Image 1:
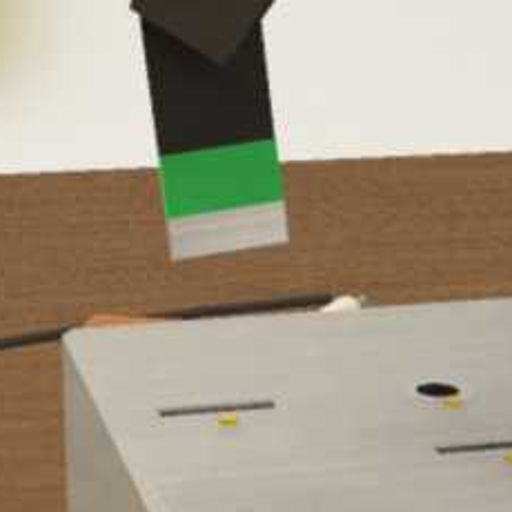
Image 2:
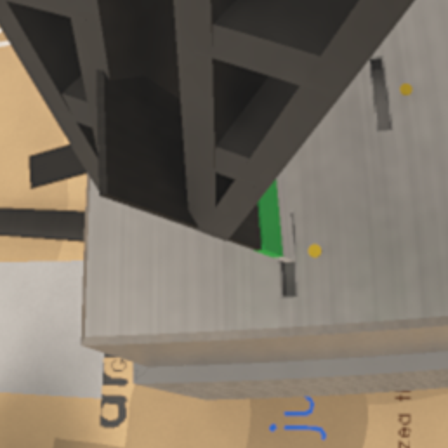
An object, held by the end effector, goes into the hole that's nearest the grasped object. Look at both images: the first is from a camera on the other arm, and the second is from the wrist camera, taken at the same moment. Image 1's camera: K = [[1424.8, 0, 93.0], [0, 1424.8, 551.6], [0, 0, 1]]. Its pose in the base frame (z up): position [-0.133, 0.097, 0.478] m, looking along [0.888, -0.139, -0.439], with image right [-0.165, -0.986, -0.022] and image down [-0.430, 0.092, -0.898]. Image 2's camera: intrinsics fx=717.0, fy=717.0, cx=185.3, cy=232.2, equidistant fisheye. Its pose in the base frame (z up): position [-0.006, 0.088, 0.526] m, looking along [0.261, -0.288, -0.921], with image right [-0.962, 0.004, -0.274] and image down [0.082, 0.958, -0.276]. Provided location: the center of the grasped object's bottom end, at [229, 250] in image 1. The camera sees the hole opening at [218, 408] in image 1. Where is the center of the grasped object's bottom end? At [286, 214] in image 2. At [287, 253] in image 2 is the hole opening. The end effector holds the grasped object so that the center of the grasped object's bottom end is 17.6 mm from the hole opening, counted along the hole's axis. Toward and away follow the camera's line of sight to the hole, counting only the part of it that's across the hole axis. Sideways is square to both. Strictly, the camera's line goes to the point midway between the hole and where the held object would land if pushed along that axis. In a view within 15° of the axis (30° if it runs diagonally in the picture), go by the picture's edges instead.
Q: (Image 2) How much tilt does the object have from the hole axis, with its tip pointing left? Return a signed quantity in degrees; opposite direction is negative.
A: -14
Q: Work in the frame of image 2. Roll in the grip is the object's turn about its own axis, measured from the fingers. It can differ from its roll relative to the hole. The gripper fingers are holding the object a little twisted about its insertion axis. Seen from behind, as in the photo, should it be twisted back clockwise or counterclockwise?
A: Clockwise
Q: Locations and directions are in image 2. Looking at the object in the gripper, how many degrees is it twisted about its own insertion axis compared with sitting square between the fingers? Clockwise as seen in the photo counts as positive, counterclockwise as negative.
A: -28°
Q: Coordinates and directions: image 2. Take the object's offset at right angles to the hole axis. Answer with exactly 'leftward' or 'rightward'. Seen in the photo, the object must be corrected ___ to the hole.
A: leftward
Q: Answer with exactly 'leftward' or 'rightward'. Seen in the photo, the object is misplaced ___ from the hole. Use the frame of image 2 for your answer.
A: rightward
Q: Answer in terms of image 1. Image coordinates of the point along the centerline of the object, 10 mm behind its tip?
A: [216, 147]
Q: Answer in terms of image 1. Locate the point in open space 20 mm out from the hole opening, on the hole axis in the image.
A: [221, 221]
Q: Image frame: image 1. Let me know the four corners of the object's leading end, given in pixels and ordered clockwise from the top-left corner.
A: [171, 259], [284, 241], [288, 241], [173, 260]
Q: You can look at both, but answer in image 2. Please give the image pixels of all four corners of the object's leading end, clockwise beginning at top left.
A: [277, 169], [286, 167], [295, 261], [286, 262]
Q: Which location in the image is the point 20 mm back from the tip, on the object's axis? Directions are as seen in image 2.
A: [214, 177]
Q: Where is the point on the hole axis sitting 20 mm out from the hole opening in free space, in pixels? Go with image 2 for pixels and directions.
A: [264, 212]
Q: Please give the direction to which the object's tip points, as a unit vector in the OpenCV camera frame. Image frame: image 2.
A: [0.48, 0.16, 0.86]
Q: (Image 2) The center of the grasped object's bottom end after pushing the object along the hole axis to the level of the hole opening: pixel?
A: [303, 250]
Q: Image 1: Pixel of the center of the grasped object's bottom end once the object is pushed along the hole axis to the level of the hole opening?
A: [226, 415]
